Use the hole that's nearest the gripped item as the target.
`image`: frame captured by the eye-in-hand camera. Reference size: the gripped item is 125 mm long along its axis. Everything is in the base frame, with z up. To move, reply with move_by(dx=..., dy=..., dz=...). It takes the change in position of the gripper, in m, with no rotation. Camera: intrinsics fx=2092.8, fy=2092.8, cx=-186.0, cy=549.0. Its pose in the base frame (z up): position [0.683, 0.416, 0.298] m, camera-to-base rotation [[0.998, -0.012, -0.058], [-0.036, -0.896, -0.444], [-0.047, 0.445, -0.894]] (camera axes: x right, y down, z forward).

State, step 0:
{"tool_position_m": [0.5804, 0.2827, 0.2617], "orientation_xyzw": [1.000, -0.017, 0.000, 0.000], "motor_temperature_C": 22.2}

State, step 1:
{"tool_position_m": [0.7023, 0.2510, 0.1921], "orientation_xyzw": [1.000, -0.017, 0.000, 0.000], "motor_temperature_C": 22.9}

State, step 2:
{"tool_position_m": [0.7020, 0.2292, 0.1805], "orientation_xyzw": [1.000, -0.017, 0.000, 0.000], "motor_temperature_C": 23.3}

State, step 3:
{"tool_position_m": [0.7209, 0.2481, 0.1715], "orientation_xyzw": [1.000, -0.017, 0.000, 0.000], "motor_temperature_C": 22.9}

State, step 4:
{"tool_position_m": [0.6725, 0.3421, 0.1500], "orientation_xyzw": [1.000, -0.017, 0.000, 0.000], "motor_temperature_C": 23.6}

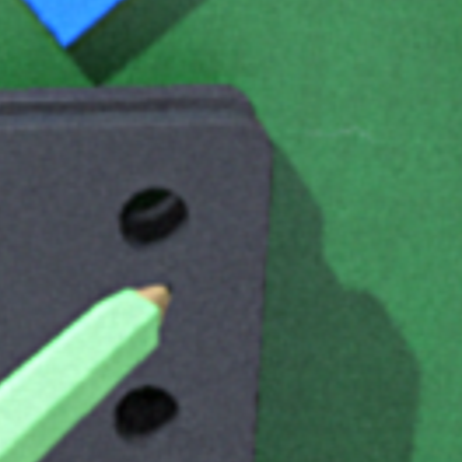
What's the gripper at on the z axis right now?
0.1500 m
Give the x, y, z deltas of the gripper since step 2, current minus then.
[-0.0295, 0.1129, -0.0305]
